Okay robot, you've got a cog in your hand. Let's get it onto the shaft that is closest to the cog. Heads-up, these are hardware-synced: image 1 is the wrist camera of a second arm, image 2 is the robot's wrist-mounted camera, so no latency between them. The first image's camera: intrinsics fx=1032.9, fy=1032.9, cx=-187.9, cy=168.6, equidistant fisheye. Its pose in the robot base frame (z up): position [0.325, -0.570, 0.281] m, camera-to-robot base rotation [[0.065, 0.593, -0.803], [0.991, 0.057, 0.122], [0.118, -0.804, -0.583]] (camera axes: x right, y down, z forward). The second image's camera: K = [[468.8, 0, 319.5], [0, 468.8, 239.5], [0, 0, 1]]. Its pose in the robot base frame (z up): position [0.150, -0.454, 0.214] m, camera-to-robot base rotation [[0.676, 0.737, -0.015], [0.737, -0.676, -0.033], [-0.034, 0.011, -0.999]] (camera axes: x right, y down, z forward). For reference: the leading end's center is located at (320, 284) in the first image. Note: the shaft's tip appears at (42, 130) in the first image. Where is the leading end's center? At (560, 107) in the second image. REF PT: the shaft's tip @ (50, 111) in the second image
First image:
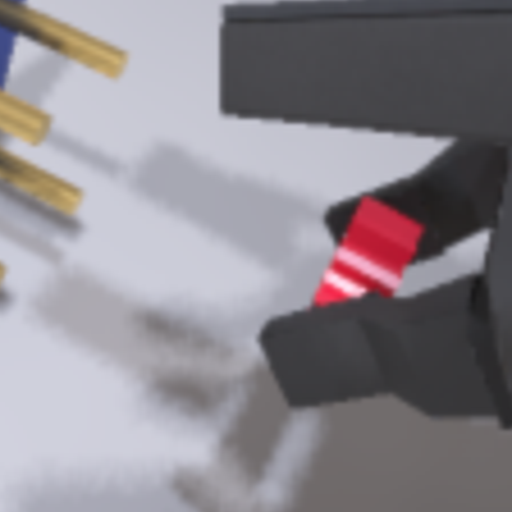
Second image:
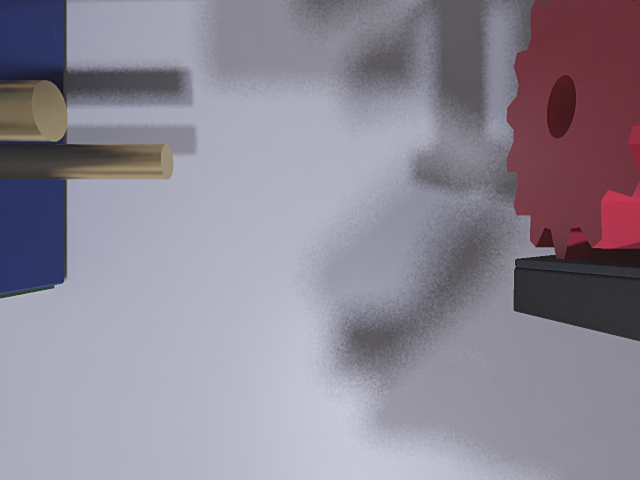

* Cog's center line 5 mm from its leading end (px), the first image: (337, 293)
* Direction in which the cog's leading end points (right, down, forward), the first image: [-0.77, -0.44, 0.46]
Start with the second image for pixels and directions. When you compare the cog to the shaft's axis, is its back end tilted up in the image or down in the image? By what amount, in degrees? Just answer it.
0.0 degrees
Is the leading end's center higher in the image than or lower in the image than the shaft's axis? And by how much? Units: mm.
0.3 mm higher
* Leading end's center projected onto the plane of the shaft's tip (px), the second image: (59, 109)
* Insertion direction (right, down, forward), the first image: [-0.77, -0.44, 0.46]
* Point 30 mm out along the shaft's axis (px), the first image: (139, 180)
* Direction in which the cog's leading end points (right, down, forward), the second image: [-1.00, -0.01, 0.03]
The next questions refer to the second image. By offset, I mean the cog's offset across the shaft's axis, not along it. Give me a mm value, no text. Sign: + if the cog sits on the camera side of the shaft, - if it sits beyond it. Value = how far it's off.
-2.7
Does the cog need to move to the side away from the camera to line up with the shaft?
No
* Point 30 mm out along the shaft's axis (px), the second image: (229, 110)
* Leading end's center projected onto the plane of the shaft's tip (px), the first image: (42, 136)
